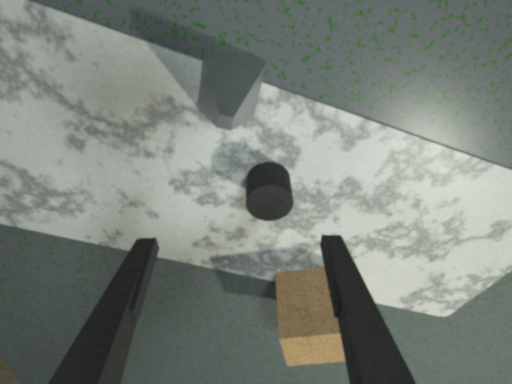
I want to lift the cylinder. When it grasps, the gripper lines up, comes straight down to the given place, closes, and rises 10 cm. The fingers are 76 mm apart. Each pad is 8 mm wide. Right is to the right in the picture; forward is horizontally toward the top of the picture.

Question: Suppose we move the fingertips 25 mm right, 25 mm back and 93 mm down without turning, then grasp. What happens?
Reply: The fingers miss it, and close on air.

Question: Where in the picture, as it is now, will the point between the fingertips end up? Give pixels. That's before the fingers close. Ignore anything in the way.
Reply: (279, 167)

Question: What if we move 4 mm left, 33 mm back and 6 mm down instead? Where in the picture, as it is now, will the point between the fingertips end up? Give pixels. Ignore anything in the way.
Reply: (234, 273)
